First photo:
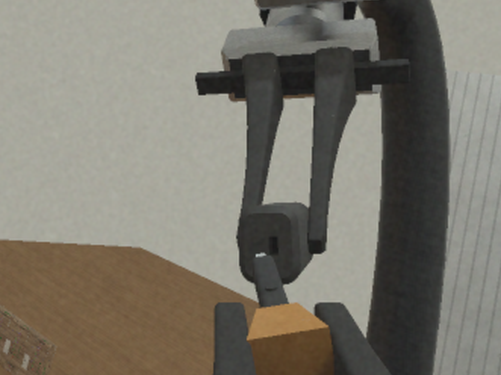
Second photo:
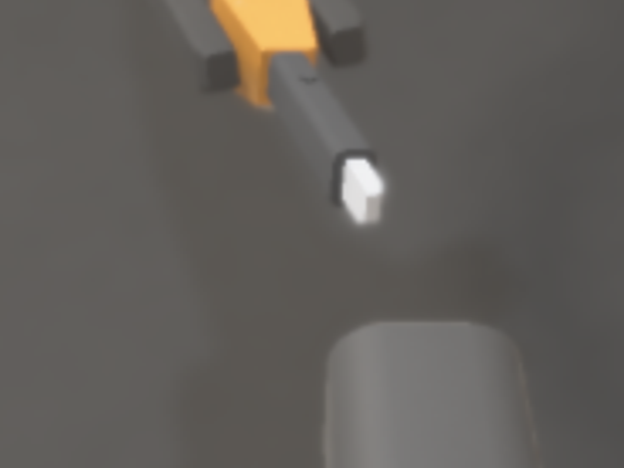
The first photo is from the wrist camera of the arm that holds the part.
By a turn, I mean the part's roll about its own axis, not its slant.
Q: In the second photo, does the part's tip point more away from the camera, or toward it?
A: Toward
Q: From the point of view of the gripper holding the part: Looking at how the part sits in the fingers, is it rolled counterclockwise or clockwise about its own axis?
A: Counterclockwise
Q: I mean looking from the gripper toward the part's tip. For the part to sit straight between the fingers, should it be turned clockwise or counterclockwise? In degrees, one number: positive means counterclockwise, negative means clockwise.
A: -9
